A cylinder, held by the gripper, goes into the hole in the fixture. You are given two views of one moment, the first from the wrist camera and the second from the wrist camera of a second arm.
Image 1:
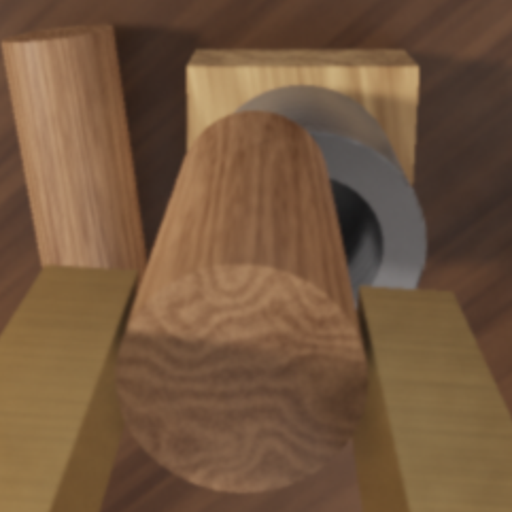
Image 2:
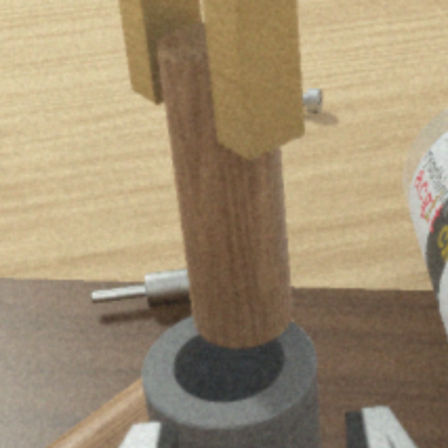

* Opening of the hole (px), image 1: [307, 248]
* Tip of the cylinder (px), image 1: [254, 182]
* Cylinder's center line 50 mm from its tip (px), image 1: [245, 321]
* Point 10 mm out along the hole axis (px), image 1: [309, 272]
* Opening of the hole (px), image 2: [228, 361]
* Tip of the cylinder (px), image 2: [243, 314]
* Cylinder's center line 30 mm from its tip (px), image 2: [230, 194]
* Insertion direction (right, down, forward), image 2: [0.06, 0.89, 0.45]
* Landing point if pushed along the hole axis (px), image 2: [243, 319]
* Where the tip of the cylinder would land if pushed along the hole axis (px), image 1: [254, 180]

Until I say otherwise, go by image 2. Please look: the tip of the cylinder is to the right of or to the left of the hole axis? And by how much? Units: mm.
Right, 4.0 mm

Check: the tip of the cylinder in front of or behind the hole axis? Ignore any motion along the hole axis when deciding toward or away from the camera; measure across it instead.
Behind

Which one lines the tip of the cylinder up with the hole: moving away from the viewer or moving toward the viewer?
Toward
